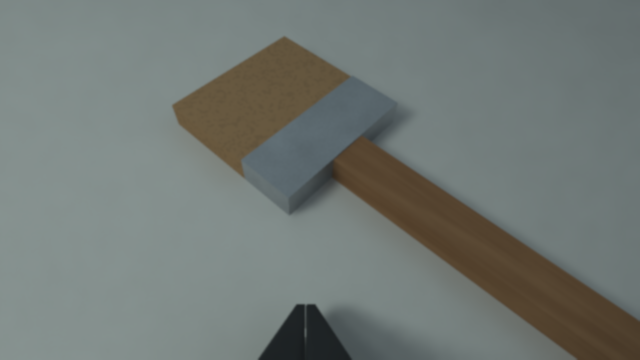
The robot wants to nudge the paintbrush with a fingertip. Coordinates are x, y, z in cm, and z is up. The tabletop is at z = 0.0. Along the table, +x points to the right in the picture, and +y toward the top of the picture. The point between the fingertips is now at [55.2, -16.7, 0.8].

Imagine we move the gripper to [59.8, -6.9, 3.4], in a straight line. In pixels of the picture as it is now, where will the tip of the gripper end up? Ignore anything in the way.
[425, 62]

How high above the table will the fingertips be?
3.4 cm

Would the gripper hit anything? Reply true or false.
false
